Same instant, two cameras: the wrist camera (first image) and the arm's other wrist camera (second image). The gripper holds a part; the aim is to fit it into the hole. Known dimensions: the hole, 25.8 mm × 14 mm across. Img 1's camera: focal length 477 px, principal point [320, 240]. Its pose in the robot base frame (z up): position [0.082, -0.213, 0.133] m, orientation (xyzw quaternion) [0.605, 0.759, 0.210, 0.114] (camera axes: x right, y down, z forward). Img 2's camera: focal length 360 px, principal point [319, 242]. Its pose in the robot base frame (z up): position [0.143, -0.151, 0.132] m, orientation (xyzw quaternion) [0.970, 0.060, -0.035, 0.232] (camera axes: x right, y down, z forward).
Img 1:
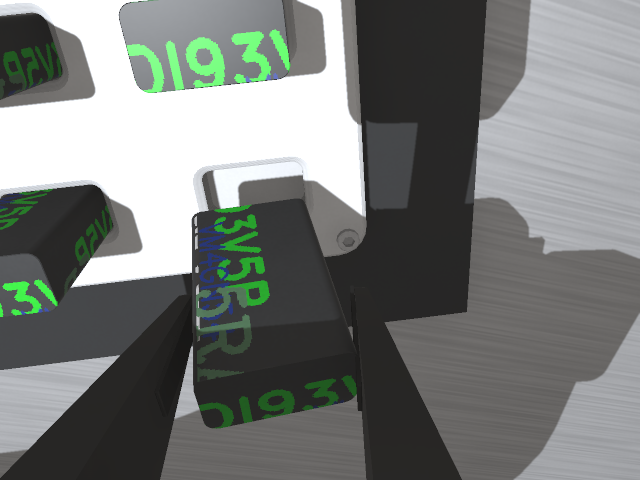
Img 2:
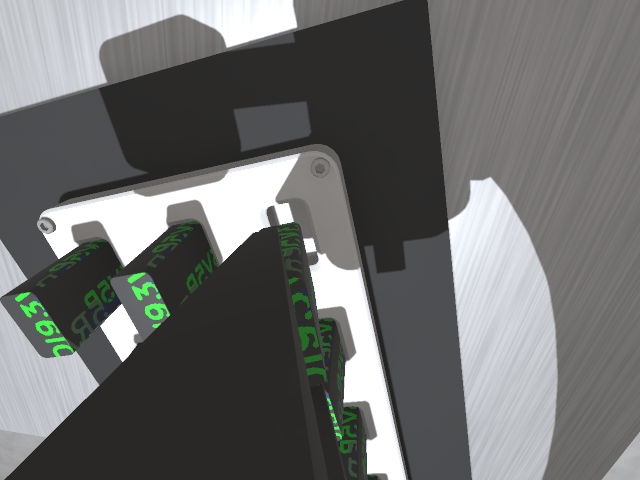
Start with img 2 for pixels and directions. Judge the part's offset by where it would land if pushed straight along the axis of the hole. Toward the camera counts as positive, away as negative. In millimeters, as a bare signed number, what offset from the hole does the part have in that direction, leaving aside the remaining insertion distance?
0.7
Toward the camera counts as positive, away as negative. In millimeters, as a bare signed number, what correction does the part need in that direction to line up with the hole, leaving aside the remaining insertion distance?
-0.7
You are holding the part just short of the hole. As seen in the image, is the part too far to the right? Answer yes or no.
Yes
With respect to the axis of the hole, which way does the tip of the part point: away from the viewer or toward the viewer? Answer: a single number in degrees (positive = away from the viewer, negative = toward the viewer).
12.0
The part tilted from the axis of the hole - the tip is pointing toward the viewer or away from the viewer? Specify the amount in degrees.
away, 12.0 degrees
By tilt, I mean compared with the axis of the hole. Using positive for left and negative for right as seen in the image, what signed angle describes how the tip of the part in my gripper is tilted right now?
5.9°
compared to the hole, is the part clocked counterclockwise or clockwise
clockwise
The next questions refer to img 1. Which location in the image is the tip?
[252, 229]
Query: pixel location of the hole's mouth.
[254, 194]
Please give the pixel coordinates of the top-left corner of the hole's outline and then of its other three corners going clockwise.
[198, 174], [301, 162], [307, 213], [210, 224]
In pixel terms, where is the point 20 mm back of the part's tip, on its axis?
[262, 289]
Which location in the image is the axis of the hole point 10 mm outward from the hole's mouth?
[252, 210]
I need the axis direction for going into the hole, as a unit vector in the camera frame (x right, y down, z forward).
[-0.08, -0.46, 0.89]
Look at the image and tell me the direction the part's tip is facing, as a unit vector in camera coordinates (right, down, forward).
[-0.21, -0.61, 0.77]
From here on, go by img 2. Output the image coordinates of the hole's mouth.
[292, 238]
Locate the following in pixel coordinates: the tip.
[286, 263]
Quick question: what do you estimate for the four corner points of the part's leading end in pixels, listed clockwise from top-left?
[256, 229], [299, 220], [315, 294], [275, 302]
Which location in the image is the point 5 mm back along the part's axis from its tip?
[286, 268]
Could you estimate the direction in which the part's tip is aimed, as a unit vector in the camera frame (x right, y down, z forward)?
[-0.07, -0.30, 0.95]
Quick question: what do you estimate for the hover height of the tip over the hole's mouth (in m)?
0.0177 m
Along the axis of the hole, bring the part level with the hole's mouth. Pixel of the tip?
[295, 238]
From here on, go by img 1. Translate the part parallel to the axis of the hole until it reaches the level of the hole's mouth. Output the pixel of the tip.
[255, 199]
